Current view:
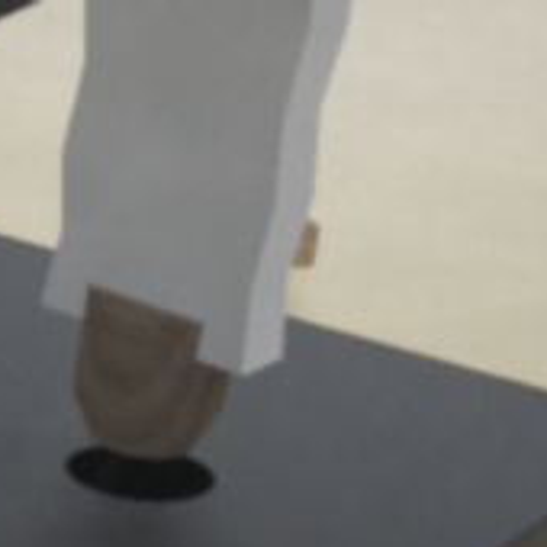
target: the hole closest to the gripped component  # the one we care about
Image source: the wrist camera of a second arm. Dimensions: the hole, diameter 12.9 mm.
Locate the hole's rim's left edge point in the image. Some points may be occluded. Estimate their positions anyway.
(64, 463)
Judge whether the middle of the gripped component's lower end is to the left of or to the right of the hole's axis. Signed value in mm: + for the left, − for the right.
0.3
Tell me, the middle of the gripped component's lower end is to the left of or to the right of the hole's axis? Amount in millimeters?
0.3 mm left
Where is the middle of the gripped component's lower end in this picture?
(141, 435)
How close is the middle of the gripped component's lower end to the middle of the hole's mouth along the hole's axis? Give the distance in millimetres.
3.0 mm
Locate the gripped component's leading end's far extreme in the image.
(144, 415)
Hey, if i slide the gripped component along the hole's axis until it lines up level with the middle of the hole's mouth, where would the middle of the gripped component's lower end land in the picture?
(137, 469)
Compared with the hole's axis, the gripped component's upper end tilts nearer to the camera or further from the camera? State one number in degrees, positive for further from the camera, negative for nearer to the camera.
-1
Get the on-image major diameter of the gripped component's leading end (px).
108
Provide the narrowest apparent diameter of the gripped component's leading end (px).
41
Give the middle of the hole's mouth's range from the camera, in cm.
16.9 cm
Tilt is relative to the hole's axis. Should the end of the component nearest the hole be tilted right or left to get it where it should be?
right
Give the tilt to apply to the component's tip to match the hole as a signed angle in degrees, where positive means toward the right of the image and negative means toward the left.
+2°
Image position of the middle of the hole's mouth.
(140, 472)
